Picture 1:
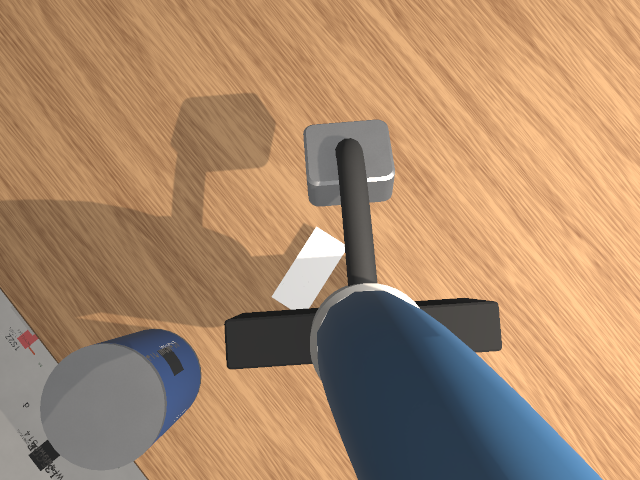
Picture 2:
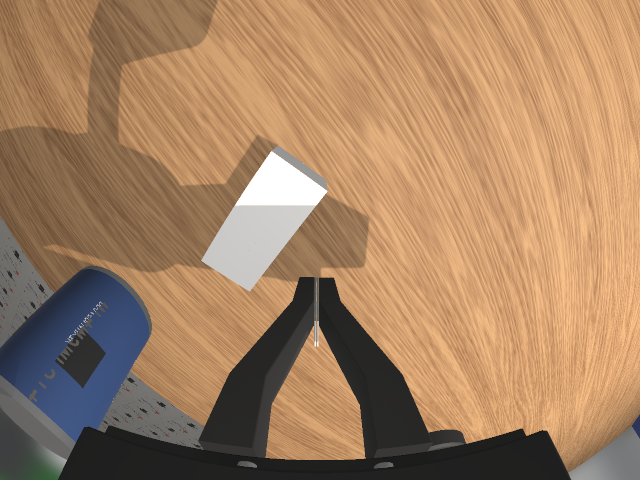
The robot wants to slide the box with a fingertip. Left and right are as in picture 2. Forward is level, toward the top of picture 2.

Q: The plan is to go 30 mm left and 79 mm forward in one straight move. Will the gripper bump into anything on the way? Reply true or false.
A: true
